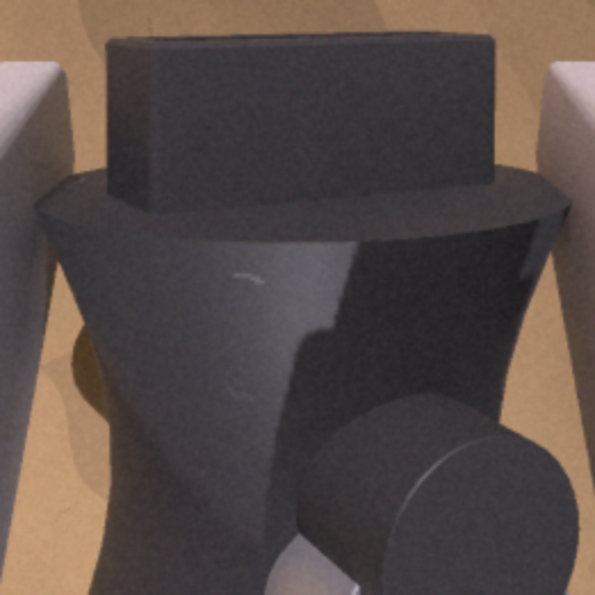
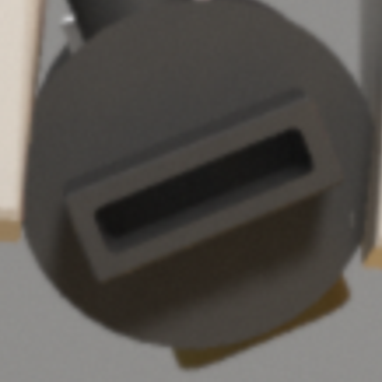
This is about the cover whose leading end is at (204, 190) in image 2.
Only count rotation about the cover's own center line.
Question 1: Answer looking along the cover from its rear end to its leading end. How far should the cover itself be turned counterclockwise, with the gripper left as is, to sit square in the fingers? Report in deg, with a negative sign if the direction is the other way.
+27
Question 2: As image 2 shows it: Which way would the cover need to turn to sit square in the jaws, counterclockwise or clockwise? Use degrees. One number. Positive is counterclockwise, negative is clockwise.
-27
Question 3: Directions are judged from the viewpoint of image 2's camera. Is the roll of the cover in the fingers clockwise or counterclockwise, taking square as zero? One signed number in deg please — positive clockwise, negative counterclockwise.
-27
